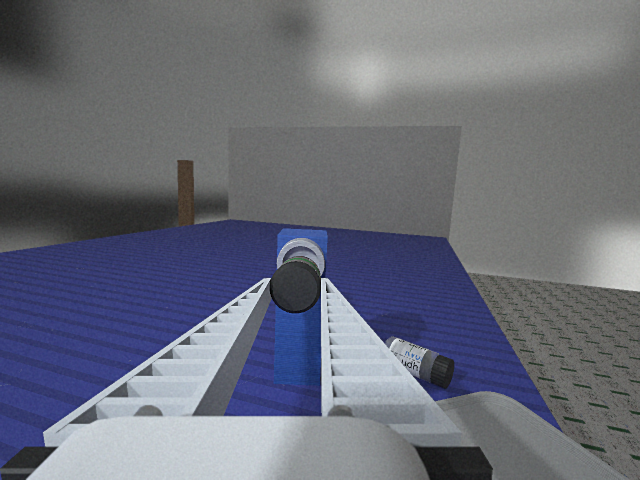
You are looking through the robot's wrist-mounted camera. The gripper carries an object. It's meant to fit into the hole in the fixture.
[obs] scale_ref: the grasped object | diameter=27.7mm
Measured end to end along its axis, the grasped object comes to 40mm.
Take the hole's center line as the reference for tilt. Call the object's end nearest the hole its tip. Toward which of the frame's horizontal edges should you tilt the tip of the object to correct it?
Toward the top edge
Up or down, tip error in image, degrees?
Down 7°
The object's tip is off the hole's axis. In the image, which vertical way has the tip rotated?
Down
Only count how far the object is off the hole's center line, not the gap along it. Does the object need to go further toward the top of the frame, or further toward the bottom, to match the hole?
Further toward the bottom
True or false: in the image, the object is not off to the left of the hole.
True
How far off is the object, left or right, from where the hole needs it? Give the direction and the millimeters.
1.9 mm right
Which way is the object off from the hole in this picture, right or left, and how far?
Right, 1.9 mm
